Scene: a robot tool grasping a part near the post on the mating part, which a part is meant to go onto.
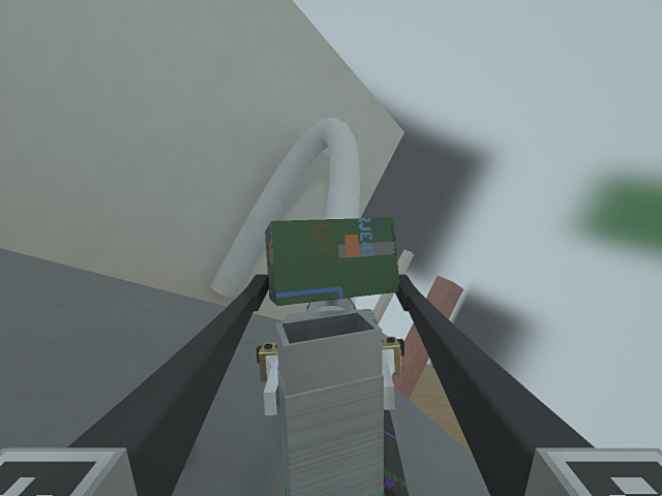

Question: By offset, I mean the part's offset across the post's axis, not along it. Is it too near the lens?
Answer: Yes
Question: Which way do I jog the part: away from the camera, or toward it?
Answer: away
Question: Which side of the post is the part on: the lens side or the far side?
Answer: the lens side
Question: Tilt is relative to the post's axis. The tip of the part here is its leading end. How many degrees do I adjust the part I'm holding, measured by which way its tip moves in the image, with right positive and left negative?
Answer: -3°
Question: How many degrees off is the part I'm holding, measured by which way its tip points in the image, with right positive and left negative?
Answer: 3°
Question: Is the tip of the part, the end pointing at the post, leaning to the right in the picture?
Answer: Yes
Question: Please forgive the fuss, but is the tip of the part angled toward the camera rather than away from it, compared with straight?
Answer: Yes
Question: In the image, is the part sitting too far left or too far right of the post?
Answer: Right
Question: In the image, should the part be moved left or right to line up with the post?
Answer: Left
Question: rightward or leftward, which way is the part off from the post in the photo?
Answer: rightward
